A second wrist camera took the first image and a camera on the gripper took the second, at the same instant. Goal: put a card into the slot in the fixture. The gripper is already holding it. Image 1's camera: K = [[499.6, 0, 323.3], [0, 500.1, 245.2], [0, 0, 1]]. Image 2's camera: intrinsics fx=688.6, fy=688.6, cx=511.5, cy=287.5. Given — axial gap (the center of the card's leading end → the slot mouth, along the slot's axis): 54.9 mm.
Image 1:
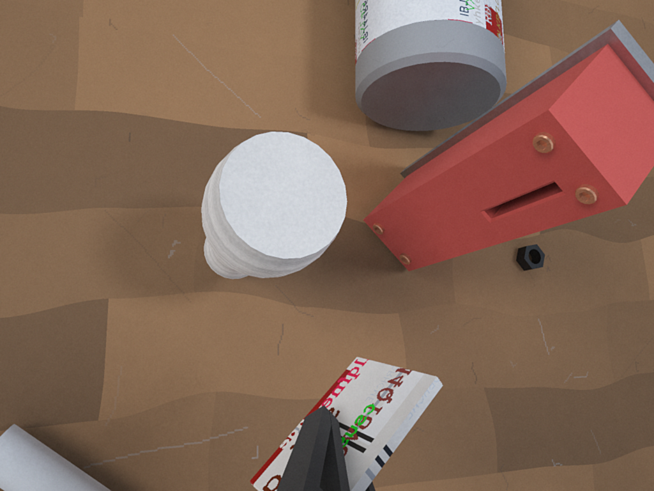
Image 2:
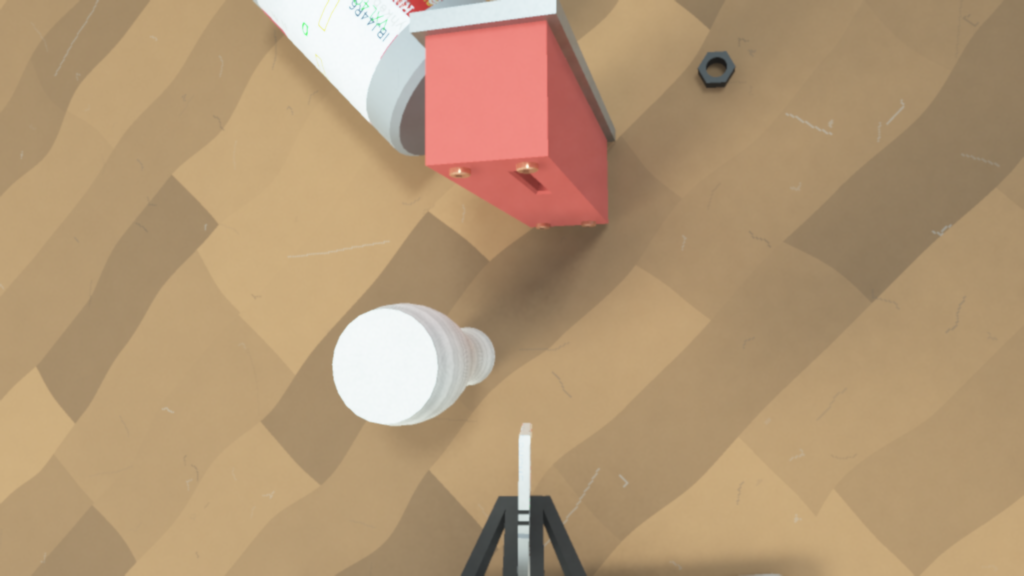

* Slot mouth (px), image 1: [518, 203]
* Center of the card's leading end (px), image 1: [396, 368]
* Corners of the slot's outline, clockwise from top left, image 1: [483, 212], [553, 183], [561, 193], [489, 220]
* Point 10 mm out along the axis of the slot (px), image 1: [497, 229]
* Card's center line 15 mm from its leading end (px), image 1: [346, 430]
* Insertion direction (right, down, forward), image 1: [0.66, -0.64, 0.39]
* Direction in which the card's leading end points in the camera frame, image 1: [0.65, -0.63, 0.42]
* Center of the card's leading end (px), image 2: [525, 428]
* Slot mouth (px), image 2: [531, 183]
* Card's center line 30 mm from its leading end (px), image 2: [524, 572]
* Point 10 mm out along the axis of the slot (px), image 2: [532, 226]
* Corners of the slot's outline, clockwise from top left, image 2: [511, 172], [524, 171], [549, 193], [538, 193]
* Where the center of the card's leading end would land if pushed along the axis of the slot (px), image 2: [523, 177]
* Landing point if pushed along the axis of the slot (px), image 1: [537, 195]
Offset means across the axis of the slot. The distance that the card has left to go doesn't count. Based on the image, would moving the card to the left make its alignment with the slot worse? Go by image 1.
No
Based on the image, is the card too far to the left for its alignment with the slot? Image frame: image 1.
No
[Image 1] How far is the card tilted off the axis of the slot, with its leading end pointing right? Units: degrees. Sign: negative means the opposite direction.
0
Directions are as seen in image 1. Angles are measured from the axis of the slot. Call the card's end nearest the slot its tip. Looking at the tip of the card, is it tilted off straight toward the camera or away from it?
Away
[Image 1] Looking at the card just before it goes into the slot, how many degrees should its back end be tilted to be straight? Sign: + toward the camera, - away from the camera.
-2°
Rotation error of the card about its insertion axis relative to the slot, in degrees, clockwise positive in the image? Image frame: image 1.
+13
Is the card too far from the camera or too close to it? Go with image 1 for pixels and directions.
Too close to the camera, by 6.2 mm.
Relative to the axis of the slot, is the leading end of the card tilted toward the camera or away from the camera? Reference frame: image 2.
Away
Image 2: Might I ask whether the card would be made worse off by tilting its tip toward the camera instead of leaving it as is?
No
